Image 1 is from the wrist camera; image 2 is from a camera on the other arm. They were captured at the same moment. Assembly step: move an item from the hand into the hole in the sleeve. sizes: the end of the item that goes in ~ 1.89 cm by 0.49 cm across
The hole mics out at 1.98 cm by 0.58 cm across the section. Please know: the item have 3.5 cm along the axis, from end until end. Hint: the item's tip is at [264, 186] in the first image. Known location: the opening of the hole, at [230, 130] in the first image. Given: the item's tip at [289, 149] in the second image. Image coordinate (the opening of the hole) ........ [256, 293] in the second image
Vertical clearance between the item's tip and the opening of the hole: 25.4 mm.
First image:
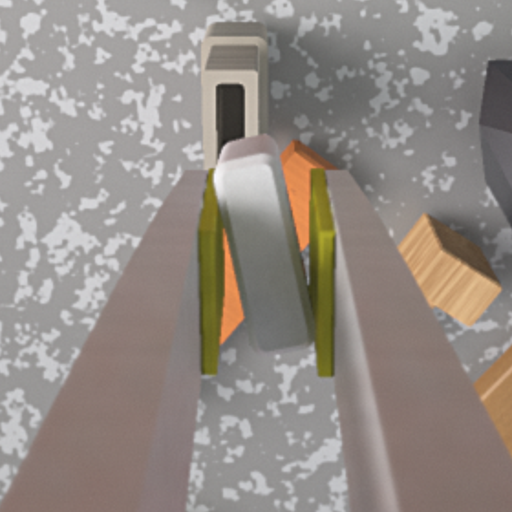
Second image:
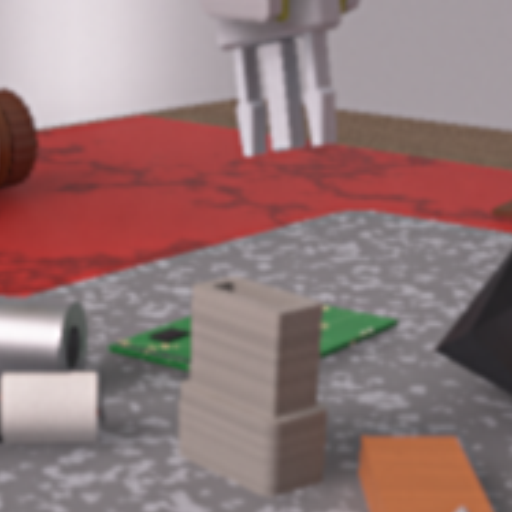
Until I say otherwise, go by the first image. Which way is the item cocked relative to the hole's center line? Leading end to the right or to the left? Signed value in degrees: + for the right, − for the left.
1
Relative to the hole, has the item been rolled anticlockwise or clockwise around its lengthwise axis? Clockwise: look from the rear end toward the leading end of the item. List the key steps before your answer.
Across its leading end, its midline runs from [250, 190] to [279, 183]
Matched to the hole, that would run from [249, 186] to [279, 187]
So it's rolled about 12° anticlockwise
Final answer: Anticlockwise
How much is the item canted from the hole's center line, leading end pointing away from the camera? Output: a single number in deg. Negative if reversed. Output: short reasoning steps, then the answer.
If it were straight, the item would be seen about 26° from end-on
It's seen about 13° from end-on
Its rear end leans 26 - 13 = 13° nearer to the camera, so its leading end points further from the camera
Final answer: 13
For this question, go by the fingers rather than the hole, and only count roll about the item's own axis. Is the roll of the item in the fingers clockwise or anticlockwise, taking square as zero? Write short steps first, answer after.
Across its leading end, its midline runs from [250, 190] to [279, 183]
Square in the fingers, that would run from [249, 186] to [279, 187]
So it's rolled about 12° anticlockwise
Final answer: Anticlockwise
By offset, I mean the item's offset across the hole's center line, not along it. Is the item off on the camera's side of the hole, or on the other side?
the camera's side
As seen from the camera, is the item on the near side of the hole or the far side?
near
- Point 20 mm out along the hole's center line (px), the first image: [225, 174]
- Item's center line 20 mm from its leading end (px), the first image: [264, 221]
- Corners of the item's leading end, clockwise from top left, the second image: [244, 156], [260, 154], [337, 142], [321, 144]
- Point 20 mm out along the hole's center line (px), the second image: [260, 184]
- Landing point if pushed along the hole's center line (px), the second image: [283, 287]
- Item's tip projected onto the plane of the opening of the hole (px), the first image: [264, 129]
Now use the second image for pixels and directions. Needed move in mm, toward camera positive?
4.7 mm
